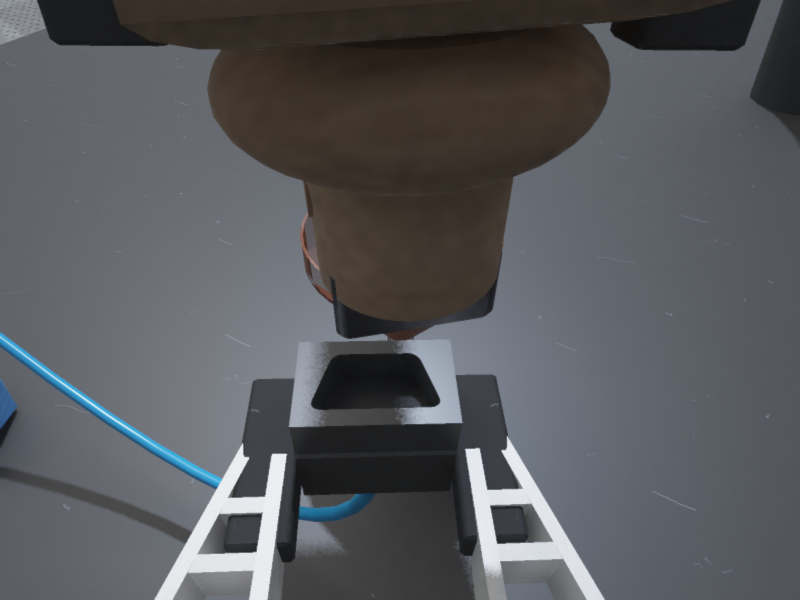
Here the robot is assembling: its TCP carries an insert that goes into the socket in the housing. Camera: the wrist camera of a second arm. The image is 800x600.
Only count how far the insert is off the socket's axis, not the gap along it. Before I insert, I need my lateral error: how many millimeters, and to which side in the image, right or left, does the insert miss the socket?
4.7 mm, right

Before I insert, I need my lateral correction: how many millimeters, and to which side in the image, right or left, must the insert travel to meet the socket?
4.7 mm, left

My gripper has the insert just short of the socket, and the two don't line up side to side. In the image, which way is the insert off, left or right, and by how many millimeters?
Right, 4.7 mm

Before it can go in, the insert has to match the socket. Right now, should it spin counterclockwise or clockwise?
clockwise

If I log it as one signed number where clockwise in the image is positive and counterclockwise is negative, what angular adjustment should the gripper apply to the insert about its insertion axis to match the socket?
10°

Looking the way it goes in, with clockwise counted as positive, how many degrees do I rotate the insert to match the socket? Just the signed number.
+10

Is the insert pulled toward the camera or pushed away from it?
pulled

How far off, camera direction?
3.0 mm too close to the camera.
